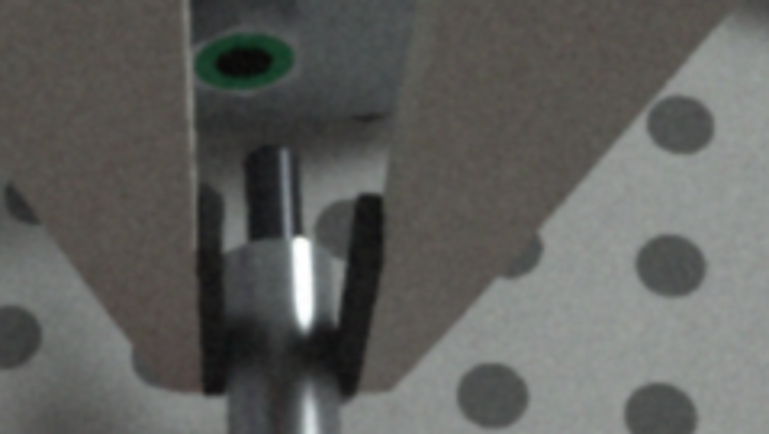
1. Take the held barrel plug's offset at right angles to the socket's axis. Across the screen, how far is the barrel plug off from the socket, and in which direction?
2 mm to the right
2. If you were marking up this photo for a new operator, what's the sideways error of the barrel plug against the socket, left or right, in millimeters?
Right, 2 mm
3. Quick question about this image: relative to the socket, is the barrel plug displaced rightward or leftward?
It's displaced rightward.
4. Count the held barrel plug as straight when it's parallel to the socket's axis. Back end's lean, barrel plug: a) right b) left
b
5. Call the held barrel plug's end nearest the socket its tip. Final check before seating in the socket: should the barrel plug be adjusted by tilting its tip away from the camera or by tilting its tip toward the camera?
It should be adjusted by tilting its tip 6° away from the camera.
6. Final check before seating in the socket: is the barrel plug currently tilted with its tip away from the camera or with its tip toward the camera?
It is tilted with its tip 6° toward the camera.
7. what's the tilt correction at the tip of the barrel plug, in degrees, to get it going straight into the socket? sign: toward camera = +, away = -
-6°
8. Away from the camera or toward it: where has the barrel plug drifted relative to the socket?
Away from it
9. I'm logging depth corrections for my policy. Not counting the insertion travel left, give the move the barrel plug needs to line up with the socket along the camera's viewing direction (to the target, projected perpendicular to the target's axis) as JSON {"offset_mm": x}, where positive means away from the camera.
{"offset_mm": -4}
